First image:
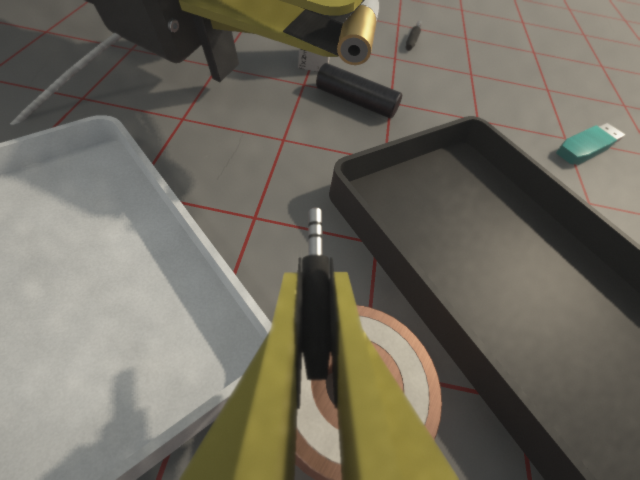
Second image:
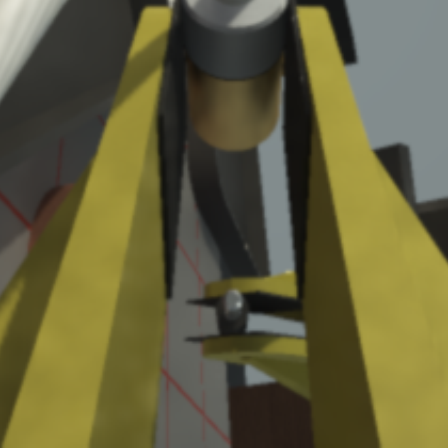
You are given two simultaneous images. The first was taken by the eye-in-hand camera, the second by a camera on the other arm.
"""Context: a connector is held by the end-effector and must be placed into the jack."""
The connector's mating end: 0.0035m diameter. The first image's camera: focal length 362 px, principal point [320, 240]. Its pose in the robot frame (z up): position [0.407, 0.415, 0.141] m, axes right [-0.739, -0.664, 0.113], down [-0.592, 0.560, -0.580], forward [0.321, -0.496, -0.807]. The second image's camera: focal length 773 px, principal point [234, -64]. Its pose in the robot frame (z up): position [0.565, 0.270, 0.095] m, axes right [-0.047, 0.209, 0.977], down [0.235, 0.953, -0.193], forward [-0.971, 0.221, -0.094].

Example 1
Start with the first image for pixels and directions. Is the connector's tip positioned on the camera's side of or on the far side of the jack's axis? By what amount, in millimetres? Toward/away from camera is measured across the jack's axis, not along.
Far side, 1 mm
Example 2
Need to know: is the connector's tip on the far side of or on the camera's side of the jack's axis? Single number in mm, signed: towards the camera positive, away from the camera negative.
-1
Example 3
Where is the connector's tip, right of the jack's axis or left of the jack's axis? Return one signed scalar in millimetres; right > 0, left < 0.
-2
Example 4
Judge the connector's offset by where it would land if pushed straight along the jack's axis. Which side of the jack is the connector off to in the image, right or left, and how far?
Left, 2 mm
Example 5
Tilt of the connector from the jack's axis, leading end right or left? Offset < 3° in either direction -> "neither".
Left
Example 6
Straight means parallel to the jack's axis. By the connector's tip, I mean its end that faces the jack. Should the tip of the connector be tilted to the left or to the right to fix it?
The tip should be tilted to the right.
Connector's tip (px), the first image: [315, 209]
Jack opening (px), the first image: [354, 50]
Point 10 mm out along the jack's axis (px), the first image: [349, 71]
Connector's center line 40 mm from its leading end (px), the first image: [316, 371]
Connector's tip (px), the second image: [232, 299]
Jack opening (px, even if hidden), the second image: [234, 110]
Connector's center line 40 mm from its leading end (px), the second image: [232, 326]
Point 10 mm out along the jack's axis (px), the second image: [234, 149]
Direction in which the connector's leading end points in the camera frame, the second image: [0.00, -0.55, -0.84]
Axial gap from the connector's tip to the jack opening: 62 mm
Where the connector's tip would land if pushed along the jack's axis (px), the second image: [231, 121]
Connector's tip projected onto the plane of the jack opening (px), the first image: [349, 50]
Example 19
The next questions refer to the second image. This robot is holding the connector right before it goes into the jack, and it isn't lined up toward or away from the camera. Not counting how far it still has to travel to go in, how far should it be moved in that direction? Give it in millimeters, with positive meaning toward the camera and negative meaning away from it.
-2 mm
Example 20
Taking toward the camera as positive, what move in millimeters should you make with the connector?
-2 mm
